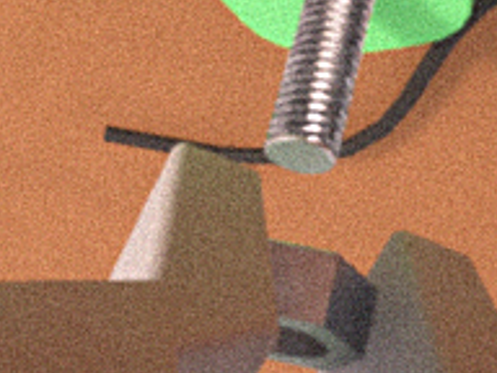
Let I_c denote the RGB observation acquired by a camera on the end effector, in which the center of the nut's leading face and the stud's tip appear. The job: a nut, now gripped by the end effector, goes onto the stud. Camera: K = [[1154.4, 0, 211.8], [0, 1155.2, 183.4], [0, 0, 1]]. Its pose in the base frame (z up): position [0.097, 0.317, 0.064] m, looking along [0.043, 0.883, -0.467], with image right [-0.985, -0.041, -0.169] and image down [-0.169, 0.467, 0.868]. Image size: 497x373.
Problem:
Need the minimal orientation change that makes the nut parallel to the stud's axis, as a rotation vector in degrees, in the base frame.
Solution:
[0, 0, 0]
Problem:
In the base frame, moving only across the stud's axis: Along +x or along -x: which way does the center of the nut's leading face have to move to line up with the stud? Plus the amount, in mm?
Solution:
+x, 2.6 mm
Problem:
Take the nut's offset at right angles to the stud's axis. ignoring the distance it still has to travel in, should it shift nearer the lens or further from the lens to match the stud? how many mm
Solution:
further from the lens, 10.8 mm
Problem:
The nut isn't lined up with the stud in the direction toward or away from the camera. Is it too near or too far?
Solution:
Too near
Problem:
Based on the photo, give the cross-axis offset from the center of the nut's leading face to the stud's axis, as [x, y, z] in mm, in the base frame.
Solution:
[2.6, 10.8, -0.9]
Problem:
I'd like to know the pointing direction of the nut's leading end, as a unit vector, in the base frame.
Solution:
[-0.08, -0.06, -0.99]
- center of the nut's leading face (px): (298, 270)
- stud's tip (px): (299, 157)
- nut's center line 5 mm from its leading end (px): (286, 321)
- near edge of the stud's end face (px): (302, 141)
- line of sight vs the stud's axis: 63.6°
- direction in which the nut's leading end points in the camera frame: [0.25, -0.88, 0.41]
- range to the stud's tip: 12.2 cm
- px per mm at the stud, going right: 9.5
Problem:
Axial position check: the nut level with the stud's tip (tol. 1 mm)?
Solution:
no
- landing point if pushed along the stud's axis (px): (336, 115)
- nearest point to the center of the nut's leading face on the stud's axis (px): (262, 301)
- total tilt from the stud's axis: 0.0°
